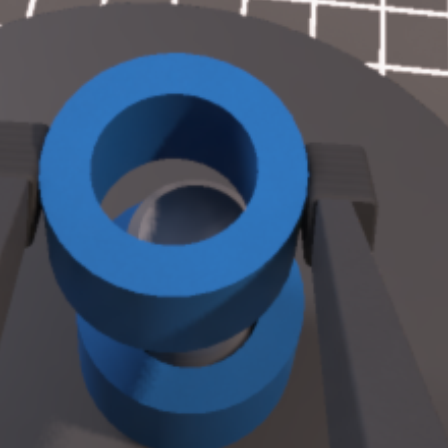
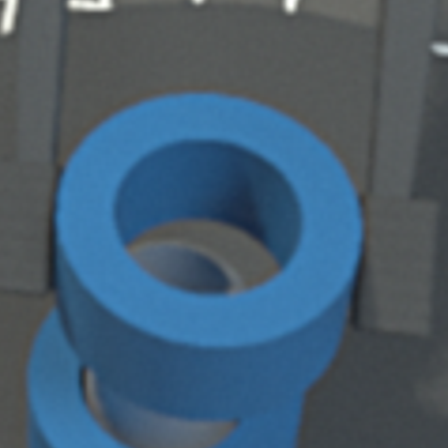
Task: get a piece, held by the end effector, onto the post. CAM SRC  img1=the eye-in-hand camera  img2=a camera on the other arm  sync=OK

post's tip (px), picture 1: x=195, y=237
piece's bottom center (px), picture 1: x=172, y=229
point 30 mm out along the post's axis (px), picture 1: x=204, y=137
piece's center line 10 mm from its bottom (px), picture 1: x=173, y=197
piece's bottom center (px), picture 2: x=198, y=295
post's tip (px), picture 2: x=170, y=300
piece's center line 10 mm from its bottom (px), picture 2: x=203, y=254
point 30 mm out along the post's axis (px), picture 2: x=179, y=174
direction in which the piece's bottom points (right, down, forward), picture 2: [0.09, 0.65, 0.75]
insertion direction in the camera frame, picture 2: [0.11, 0.65, 0.75]
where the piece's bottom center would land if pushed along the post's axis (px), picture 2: x=197, y=303
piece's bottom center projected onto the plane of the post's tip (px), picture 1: x=172, y=235
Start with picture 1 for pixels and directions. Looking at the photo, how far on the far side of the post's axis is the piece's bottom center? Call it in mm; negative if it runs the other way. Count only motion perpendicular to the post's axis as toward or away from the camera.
0.0
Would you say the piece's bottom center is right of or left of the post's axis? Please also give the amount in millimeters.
3.6 mm left
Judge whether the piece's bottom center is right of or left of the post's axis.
left
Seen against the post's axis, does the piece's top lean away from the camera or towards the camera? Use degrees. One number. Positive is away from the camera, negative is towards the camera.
0
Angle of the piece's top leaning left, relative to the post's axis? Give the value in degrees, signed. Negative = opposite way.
1
